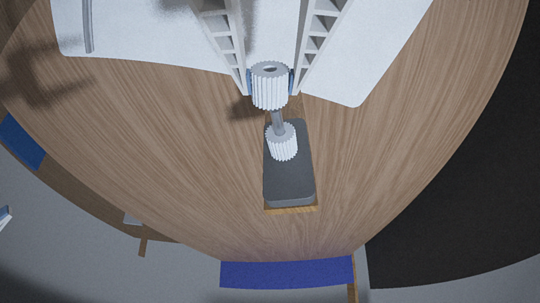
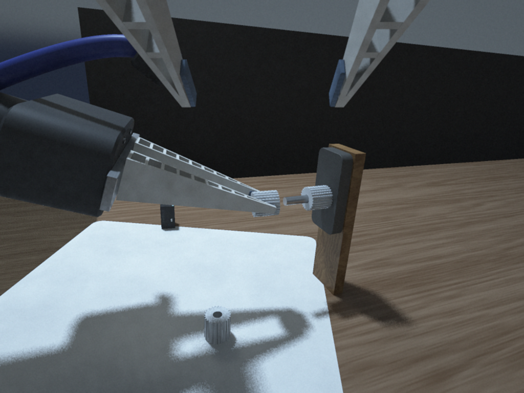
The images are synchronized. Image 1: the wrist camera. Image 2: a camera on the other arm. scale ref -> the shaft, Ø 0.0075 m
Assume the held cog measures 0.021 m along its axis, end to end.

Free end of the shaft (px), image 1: (274, 108)
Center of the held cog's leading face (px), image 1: (269, 99)
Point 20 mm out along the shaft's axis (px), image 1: (269, 83)
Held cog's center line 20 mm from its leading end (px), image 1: (269, 70)
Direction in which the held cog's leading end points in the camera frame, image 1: [0.00, 0.64, 0.77]
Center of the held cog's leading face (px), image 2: (276, 202)
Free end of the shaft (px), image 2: (284, 201)
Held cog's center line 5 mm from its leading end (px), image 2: (271, 203)
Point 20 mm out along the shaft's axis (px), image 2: (264, 203)
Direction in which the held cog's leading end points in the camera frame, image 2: [0.97, -0.08, 0.22]
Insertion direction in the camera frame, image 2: [0.91, -0.10, 0.40]
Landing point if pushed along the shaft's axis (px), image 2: (285, 201)
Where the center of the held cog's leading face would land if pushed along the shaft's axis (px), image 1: (272, 109)
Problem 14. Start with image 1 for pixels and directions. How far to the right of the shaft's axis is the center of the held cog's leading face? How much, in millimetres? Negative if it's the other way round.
-1.7
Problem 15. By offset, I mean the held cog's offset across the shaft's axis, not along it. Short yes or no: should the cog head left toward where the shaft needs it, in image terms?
No
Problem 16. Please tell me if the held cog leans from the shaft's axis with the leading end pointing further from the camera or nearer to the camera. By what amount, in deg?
Nearer, 1°
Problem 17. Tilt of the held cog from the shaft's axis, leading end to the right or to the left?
Left
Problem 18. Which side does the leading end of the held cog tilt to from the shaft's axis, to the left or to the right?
Left
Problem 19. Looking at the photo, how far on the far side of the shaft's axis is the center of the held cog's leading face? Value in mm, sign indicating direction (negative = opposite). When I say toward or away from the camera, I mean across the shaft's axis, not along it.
-0.3
